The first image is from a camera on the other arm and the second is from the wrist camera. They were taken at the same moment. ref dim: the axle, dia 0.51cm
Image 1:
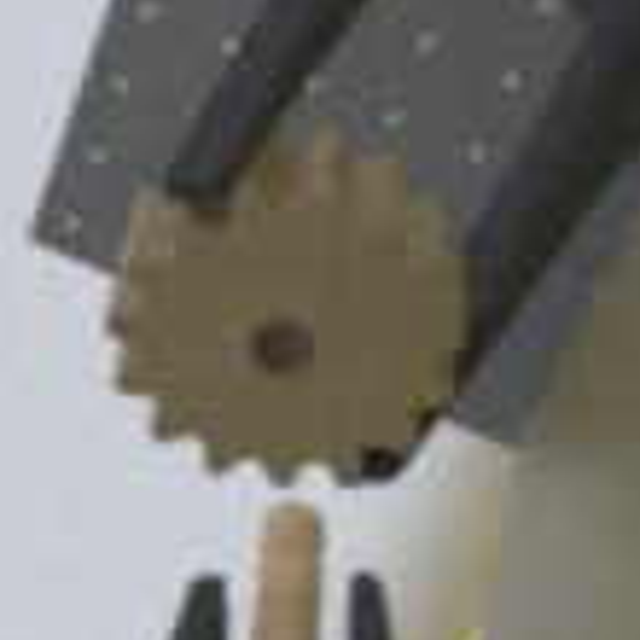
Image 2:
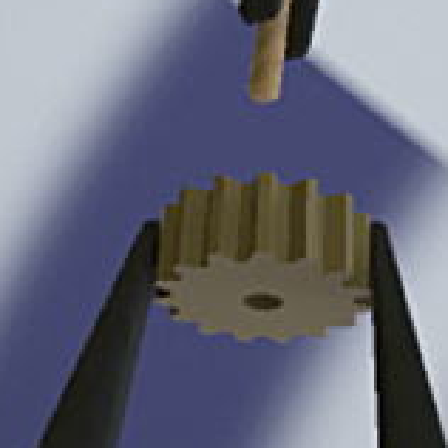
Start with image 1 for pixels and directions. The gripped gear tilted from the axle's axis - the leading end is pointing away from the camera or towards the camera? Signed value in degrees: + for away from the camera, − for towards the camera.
4

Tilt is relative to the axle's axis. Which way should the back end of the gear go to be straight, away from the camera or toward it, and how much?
Away from the camera, 4 degrees.

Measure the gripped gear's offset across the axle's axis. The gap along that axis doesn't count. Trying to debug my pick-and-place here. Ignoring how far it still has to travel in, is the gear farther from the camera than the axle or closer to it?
Closer

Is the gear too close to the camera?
Yes.
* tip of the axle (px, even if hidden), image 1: (293, 519)
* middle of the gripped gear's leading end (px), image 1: (282, 347)
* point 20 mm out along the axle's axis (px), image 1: (303, 390)
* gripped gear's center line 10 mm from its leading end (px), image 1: (288, 288)
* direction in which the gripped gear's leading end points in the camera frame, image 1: [0.00, 0.54, -0.84]
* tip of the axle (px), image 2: (262, 97)
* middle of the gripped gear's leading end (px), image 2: (266, 227)
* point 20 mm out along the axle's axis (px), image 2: (249, 203)
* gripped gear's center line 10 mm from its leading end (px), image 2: (263, 286)
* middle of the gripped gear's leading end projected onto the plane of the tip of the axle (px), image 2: (280, 101)
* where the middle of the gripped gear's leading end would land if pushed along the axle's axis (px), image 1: (268, 495)
